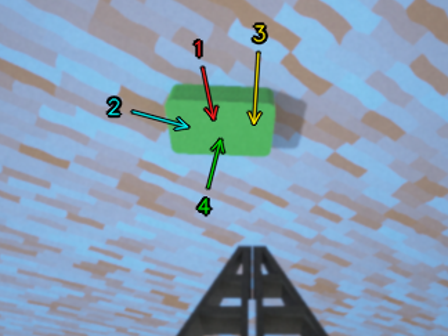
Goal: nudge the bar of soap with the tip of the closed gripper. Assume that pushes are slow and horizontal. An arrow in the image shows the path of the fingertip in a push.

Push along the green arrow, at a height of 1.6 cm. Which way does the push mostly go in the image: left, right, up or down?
up

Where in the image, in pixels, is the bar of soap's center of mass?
(222, 121)

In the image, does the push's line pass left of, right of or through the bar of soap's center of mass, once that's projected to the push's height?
Through it

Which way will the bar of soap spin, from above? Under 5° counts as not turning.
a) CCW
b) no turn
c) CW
b
